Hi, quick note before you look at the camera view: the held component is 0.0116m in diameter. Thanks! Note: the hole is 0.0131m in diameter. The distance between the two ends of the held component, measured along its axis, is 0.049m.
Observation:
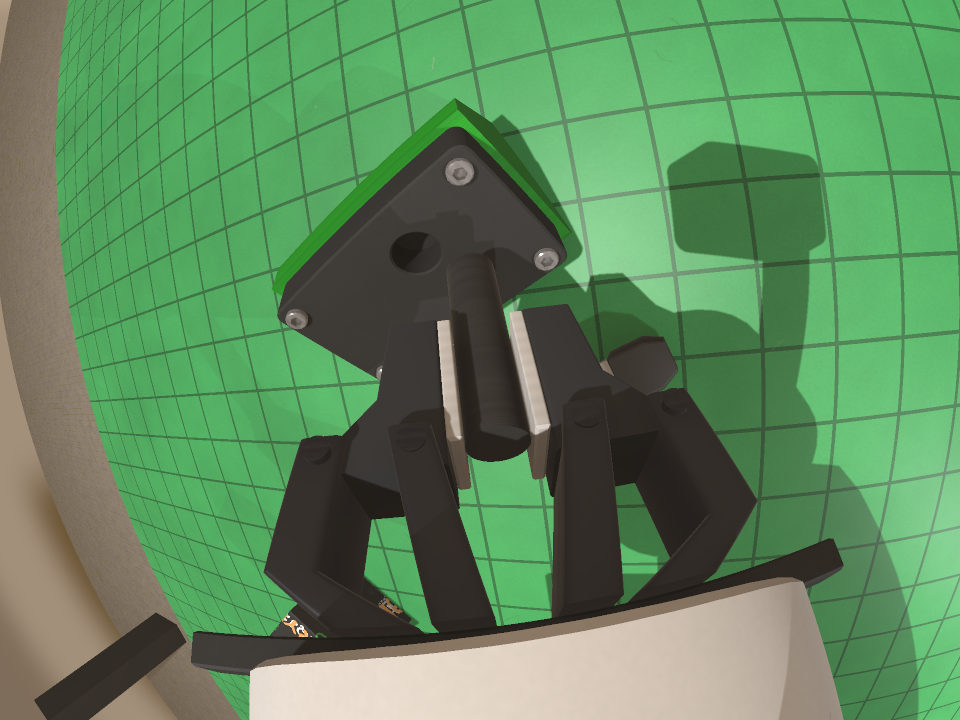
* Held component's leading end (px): (470, 271)
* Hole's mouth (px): (416, 254)
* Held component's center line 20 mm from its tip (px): (479, 329)
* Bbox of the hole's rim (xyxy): [391, 233, 441, 274]
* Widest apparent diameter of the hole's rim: 50 px
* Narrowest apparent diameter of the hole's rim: 40 px
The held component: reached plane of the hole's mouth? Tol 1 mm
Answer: No
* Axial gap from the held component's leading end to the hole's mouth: 11 mm
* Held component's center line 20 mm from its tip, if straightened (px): (479, 329)
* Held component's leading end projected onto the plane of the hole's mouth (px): (466, 246)
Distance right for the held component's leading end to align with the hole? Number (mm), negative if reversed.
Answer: -13
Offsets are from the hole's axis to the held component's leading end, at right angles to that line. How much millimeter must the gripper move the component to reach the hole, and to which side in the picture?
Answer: 13 mm to the left
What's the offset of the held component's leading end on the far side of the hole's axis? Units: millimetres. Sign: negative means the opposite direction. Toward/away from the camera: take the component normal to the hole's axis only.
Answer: -1
